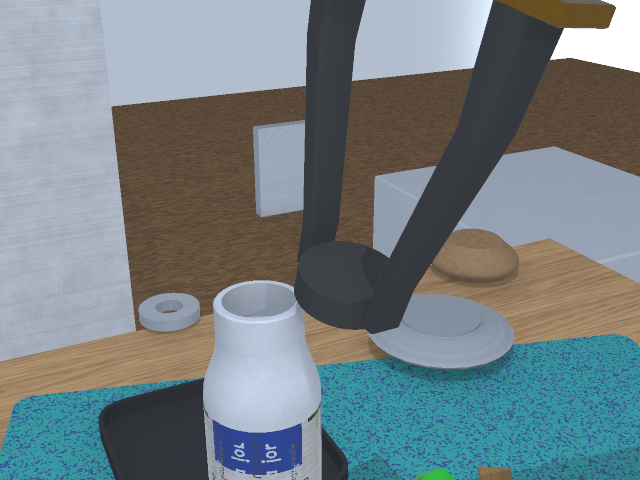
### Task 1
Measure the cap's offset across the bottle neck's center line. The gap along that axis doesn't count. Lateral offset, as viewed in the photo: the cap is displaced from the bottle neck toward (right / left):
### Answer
Right
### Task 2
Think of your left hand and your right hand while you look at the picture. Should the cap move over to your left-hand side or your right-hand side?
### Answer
It should move over to the left-hand side.
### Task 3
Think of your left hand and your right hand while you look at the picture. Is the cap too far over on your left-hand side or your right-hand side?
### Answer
It's too far over on the right-hand side.
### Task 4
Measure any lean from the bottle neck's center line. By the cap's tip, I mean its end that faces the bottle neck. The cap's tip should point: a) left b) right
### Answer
b
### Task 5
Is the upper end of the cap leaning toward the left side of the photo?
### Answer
No
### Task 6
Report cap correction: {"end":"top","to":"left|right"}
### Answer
{"end":"top","to":"left"}
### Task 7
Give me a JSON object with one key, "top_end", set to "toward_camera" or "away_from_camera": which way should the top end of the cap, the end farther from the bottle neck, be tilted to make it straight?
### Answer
{"top_end": "away_from_camera"}
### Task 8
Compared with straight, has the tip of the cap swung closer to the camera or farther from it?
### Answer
farther
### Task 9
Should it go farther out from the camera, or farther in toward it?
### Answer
Farther out from the camera, 7 mm.
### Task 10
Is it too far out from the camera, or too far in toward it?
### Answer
Too far in toward the camera, 7 mm.
